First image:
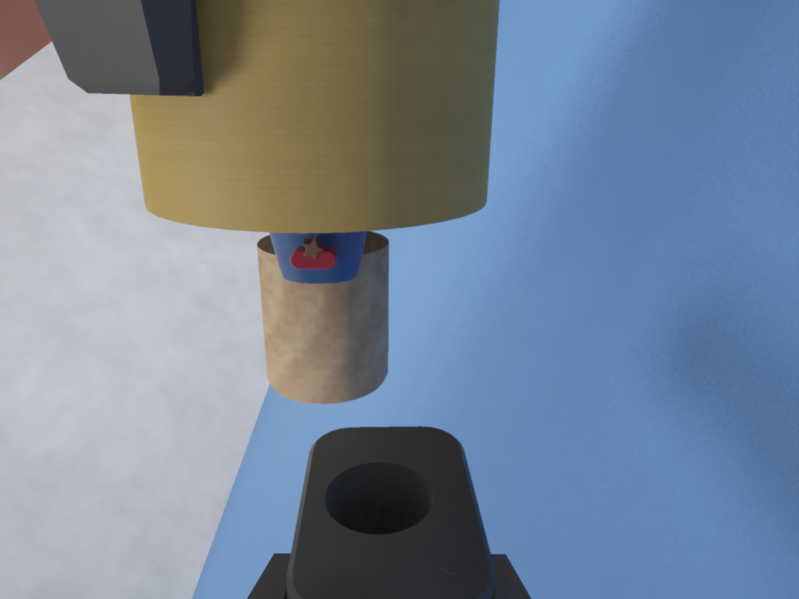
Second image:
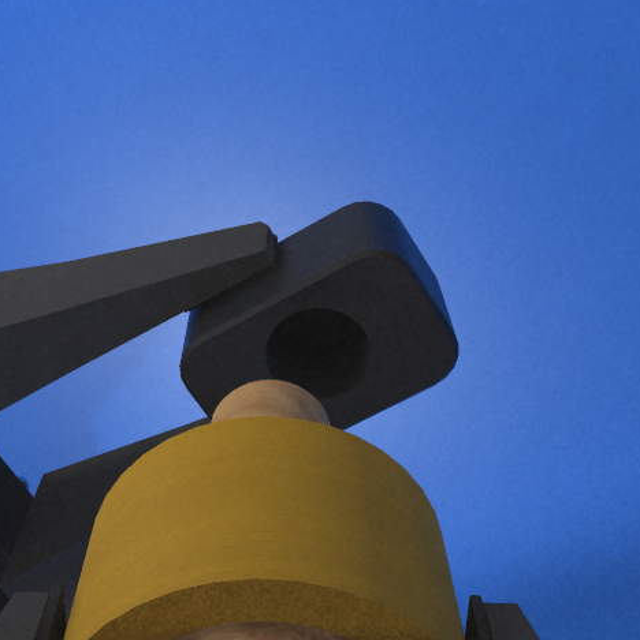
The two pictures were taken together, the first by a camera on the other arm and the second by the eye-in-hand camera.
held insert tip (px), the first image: (328, 375)
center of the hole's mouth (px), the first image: (379, 495)
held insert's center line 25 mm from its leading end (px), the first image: (323, 219)
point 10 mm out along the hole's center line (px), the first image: (379, 449)
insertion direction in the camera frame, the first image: [-0.01, 0.94, 0.34]
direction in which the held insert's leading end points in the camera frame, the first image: [-0.01, 0.94, 0.34]
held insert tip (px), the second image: (270, 427)
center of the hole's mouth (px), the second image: (318, 354)
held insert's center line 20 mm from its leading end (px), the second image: (268, 517)
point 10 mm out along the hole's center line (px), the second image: (320, 385)
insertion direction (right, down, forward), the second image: [0.01, -0.35, 0.94]
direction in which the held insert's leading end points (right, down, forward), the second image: [0.01, -0.35, 0.94]
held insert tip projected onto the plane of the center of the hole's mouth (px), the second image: (272, 335)
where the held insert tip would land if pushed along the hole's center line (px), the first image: (333, 515)
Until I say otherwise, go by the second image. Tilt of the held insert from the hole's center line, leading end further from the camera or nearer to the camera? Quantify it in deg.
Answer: 0.0°
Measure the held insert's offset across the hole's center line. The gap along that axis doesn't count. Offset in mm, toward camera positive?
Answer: 4.3 mm
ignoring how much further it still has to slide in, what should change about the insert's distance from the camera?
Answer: make it farther
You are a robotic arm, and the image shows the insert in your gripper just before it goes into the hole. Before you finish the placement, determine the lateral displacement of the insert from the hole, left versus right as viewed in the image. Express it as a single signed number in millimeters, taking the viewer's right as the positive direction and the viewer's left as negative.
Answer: -8.5 mm
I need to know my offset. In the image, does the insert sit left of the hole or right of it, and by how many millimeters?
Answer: Left of it, 8.5 mm
